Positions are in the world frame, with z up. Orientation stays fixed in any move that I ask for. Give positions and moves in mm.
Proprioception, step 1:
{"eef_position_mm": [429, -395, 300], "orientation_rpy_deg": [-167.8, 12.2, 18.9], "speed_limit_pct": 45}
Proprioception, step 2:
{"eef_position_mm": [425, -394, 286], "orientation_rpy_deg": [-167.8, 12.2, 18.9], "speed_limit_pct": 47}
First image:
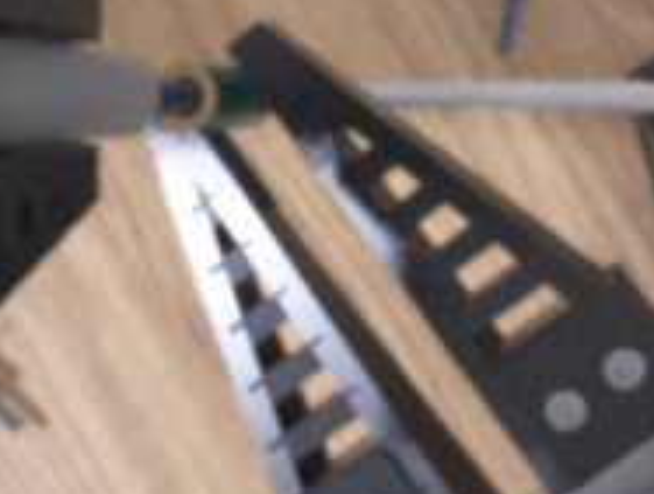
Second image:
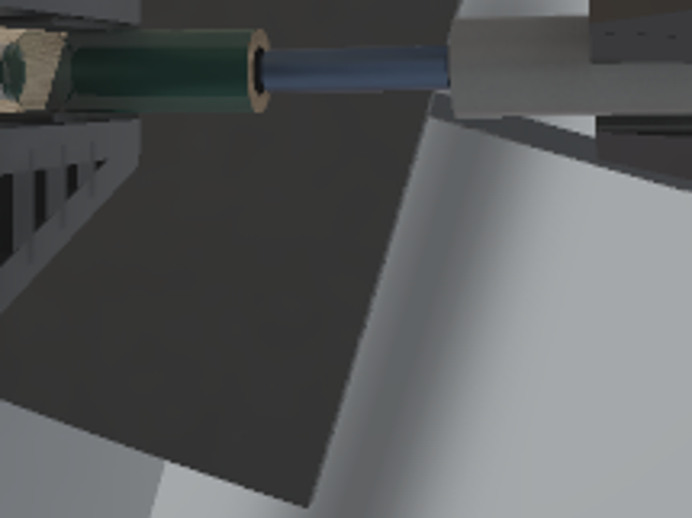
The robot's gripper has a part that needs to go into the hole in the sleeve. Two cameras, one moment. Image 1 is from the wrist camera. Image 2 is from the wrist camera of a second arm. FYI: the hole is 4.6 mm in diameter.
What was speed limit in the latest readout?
47%

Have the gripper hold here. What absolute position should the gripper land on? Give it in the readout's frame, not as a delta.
[425, -394, 286]

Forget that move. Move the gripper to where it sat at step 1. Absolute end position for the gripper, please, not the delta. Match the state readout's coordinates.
[429, -395, 300]
